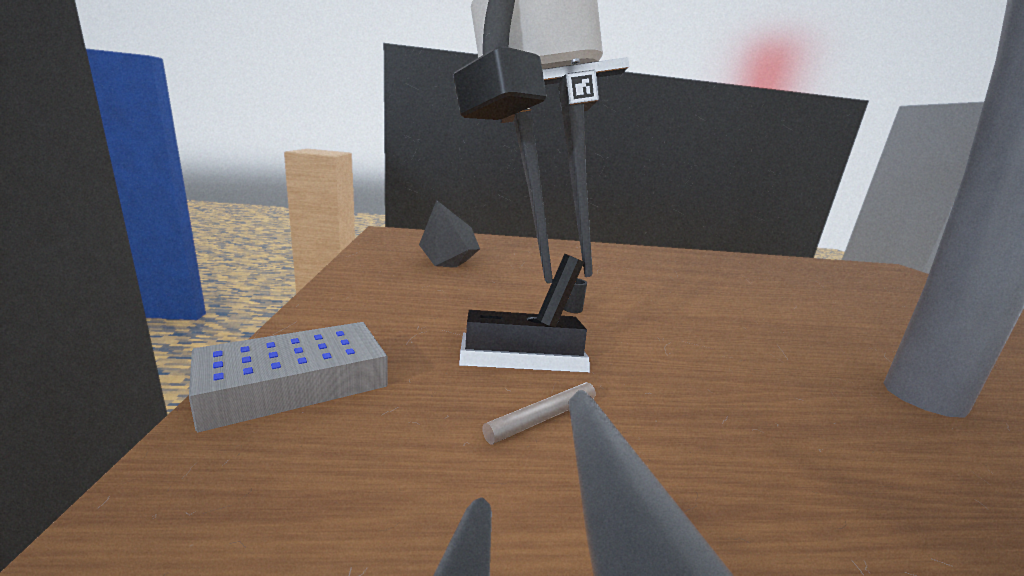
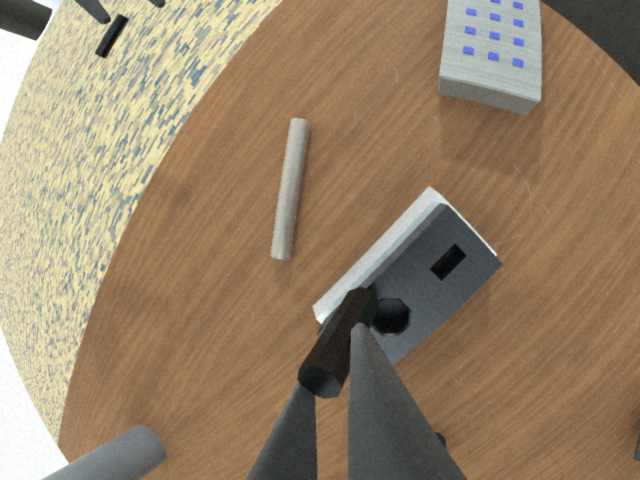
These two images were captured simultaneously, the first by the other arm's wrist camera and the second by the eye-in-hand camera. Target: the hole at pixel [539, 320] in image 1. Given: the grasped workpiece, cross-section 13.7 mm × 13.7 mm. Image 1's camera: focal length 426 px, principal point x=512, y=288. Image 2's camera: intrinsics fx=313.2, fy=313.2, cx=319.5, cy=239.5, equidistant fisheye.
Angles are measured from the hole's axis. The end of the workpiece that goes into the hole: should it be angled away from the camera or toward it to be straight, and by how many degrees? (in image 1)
Away from the camera, 3°
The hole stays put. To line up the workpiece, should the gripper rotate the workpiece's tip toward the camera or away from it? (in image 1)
Rotate the tip 3° away from the camera.
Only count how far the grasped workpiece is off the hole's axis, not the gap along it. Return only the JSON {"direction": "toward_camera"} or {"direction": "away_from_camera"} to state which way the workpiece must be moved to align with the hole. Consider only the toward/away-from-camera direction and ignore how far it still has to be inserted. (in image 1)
{"direction": "away_from_camera"}
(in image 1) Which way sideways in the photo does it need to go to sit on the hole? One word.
left
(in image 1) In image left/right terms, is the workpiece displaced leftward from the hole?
No
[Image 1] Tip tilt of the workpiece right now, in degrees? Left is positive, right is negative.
+18°
